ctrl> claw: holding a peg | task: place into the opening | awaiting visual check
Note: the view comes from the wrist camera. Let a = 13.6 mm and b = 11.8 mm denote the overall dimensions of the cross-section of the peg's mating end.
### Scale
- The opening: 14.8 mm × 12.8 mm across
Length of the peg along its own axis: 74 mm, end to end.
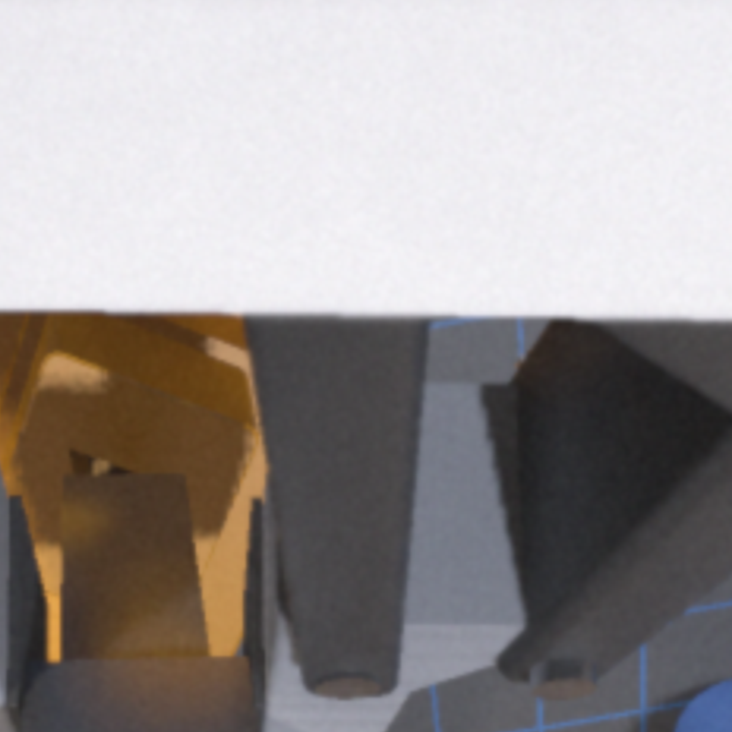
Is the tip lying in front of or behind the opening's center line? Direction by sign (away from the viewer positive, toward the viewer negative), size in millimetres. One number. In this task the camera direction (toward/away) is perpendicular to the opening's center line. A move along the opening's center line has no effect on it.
-3

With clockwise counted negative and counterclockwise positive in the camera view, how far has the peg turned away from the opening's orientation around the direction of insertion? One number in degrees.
+21°

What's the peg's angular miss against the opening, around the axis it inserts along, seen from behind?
21 degrees counterclockwise

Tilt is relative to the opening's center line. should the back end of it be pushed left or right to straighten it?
left

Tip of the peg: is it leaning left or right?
Left.

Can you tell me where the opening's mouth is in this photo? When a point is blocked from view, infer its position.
(116, 502)

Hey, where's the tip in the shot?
(125, 505)

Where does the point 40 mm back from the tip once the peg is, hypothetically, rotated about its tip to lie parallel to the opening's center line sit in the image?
(123, 682)

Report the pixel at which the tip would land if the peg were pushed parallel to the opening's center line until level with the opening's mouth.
(125, 480)

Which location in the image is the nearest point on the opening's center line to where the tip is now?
(116, 528)

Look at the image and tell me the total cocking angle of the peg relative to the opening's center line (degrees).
2°
